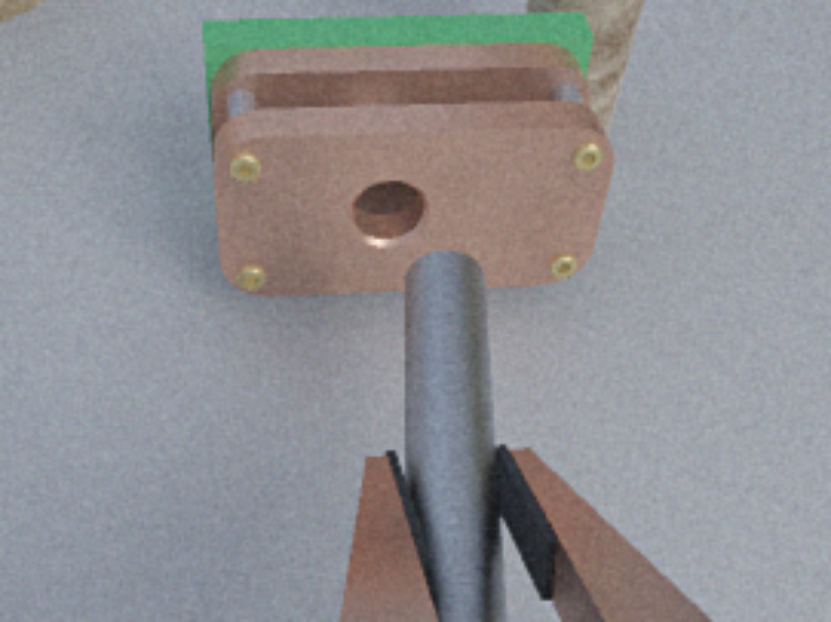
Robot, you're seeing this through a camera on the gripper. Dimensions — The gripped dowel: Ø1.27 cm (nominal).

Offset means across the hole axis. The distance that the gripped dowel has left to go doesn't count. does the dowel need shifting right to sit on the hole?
no
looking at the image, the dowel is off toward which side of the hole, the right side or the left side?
the right side
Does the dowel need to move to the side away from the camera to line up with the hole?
Yes
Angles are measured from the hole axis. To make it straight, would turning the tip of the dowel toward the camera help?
Yes
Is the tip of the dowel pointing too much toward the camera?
No
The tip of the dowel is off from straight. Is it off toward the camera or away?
away
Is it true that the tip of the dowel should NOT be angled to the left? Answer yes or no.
no
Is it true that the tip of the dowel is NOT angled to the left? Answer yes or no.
yes
